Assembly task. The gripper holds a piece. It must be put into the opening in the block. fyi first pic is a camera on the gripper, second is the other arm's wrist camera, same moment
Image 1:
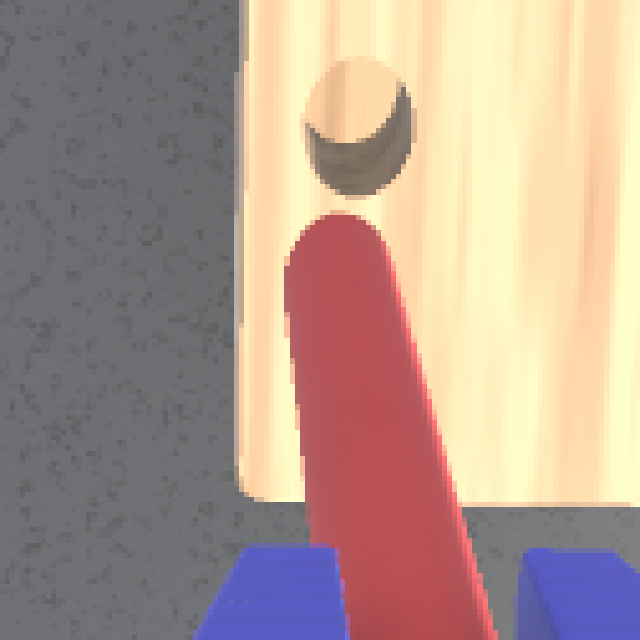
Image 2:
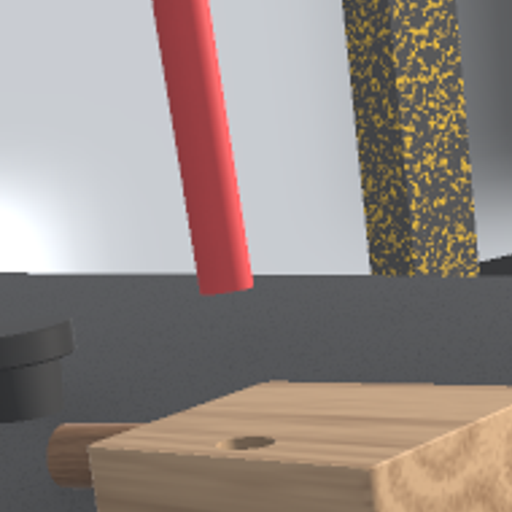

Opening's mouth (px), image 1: (358, 127)
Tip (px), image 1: (339, 285)
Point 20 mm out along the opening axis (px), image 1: (373, 196)
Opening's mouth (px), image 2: (245, 443)
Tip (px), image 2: (226, 290)
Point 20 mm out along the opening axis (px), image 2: (232, 347)
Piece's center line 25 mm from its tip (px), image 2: (205, 162)
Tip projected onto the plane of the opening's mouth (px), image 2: (247, 448)
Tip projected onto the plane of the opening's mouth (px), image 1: (319, 162)
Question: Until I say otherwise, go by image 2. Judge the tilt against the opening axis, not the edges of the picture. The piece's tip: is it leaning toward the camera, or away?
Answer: toward
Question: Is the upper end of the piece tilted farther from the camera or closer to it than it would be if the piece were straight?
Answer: farther
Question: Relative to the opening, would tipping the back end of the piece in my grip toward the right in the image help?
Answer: Yes
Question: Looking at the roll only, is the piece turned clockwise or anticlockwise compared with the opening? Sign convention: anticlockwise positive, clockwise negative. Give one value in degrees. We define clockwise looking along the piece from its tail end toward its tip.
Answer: 0
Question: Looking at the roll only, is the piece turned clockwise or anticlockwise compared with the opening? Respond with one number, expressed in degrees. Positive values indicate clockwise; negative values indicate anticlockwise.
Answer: 0
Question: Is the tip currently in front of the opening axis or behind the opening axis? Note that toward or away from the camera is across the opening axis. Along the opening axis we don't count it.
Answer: In front
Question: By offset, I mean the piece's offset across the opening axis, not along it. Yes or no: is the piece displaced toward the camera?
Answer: Yes
